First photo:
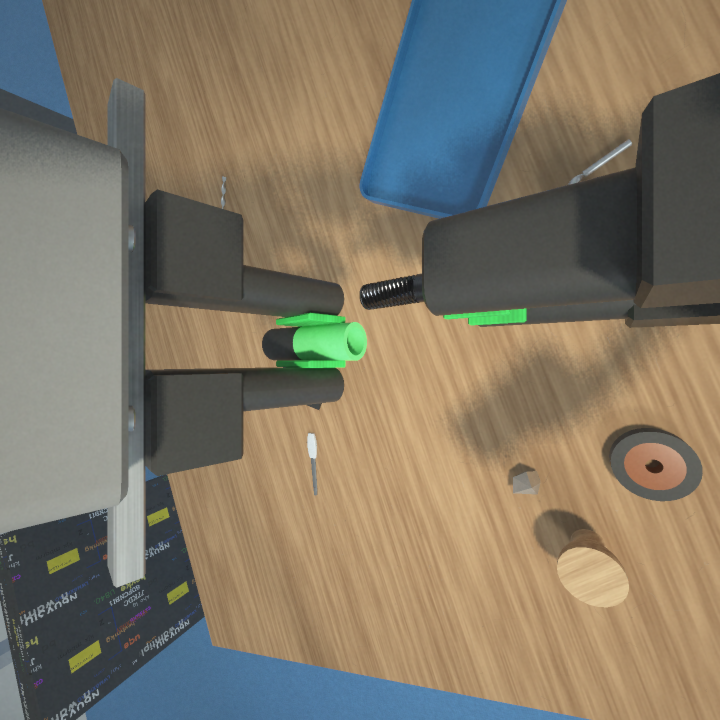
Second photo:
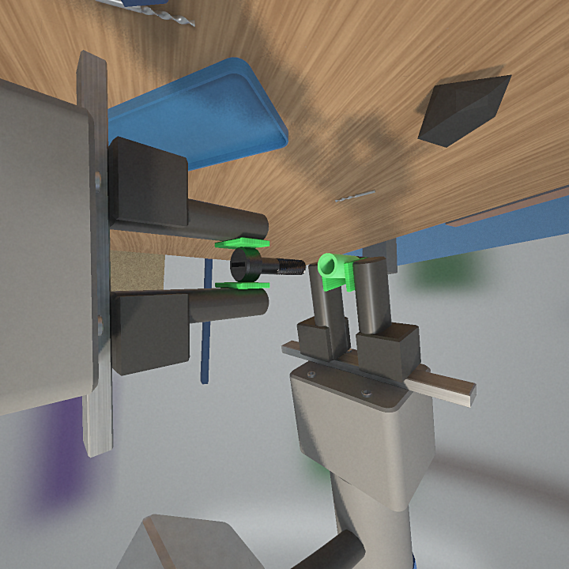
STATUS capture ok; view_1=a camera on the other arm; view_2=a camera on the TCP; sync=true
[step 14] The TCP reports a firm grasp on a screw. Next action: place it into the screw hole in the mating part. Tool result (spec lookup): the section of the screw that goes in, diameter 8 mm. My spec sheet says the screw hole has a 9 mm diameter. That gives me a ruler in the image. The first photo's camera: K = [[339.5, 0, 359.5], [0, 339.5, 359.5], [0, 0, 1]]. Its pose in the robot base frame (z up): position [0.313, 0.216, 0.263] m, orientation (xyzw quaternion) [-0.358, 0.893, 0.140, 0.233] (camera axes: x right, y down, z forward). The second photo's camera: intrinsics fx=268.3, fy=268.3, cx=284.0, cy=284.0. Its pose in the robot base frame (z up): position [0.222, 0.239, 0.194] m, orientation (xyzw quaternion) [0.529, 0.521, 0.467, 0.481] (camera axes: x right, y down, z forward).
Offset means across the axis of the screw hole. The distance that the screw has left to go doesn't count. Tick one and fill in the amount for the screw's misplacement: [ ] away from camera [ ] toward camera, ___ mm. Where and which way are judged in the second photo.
Away from camera, 13.3 mm
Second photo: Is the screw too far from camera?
Yes
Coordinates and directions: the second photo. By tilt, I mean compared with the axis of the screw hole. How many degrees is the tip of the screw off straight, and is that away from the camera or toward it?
2°, toward the camera
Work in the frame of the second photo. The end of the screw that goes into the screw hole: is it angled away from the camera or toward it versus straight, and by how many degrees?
Toward the camera, 2°
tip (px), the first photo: (366, 297)
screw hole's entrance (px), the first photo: (355, 341)
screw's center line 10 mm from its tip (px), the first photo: (394, 292)
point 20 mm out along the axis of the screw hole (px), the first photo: (412, 339)
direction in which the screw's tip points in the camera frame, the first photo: [-0.81, 0.03, 0.59]
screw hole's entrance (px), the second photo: (327, 265)
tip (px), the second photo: (300, 267)
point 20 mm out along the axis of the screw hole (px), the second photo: (299, 264)
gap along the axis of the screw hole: 4.5 mm
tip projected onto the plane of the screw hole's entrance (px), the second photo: (306, 267)
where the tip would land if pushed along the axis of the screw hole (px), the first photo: (354, 298)
